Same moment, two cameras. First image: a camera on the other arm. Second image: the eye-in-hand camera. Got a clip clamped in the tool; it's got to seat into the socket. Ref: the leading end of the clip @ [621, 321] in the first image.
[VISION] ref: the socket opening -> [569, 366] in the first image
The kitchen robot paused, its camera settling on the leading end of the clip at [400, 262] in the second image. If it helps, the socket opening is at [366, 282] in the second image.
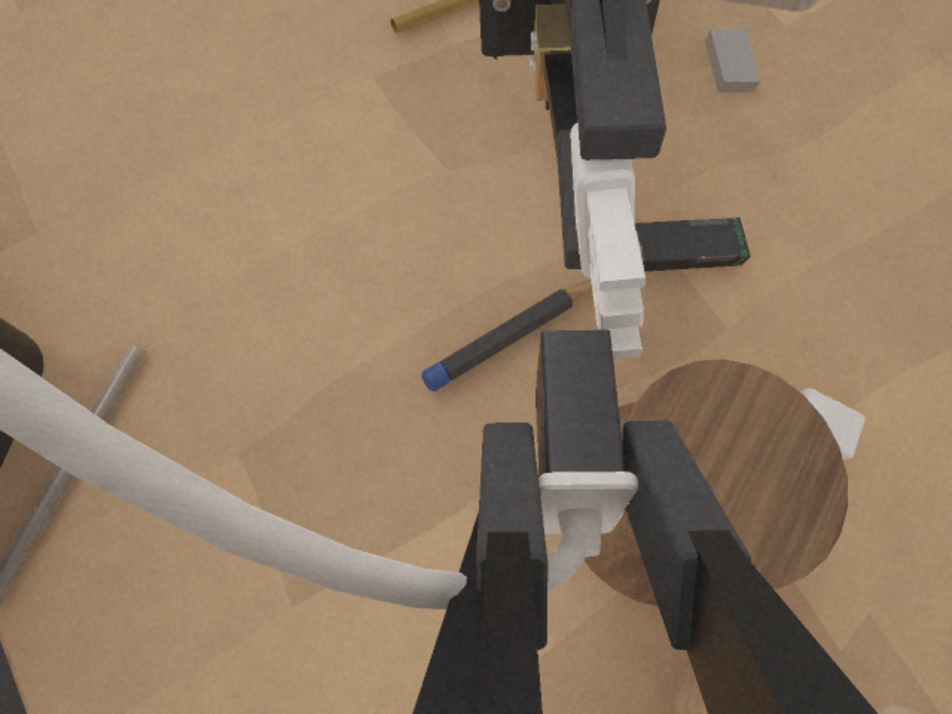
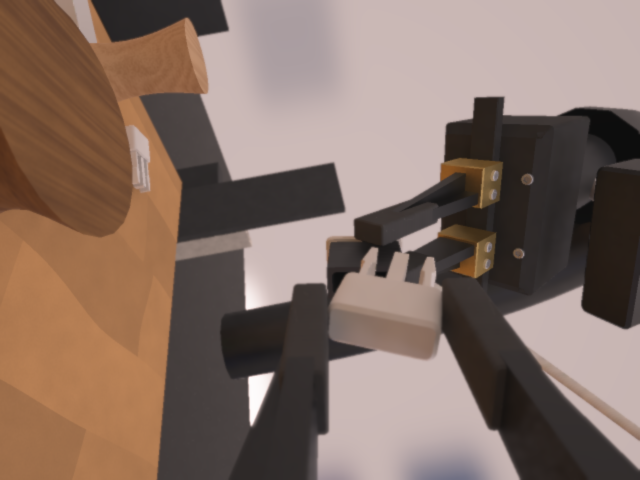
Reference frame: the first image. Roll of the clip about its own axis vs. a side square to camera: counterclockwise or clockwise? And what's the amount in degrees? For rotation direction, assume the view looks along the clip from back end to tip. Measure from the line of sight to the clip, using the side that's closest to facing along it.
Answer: counterclockwise, 6.6 deg
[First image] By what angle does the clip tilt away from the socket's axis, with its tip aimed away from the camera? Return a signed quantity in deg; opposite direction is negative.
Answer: -11.9
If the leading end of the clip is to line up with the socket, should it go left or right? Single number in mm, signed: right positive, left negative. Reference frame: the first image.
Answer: -9.3
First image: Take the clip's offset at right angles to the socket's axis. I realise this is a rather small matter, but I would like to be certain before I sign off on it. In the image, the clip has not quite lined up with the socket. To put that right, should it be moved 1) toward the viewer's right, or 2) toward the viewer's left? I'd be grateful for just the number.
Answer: 2
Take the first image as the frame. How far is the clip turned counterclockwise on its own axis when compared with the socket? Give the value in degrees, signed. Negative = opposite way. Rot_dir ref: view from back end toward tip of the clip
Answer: -6.9
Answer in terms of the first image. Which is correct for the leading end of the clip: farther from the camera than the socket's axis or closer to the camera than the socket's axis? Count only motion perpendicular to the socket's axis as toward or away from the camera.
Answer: closer
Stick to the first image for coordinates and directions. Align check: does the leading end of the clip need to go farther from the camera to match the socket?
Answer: yes
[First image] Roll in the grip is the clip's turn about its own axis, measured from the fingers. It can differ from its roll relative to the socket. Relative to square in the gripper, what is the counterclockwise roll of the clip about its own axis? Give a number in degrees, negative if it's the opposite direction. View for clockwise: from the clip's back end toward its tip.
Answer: -7.0
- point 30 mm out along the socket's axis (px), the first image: [559, 229]
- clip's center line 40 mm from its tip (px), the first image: [597, 174]
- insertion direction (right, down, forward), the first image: [0.00, 0.88, -0.47]
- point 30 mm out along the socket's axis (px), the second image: [369, 334]
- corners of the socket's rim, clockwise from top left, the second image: [331, 272], [401, 271], [400, 293], [332, 294]
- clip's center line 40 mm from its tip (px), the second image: [380, 331]
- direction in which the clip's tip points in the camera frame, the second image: [0.28, -0.32, 0.90]
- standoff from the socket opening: 2.7 mm
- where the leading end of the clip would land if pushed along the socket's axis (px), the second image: [399, 259]
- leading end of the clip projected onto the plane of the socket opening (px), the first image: [623, 335]
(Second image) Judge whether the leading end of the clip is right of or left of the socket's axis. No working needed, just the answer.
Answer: right
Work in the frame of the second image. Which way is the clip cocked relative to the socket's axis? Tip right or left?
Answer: right
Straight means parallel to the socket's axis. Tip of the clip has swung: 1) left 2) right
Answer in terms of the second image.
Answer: 2
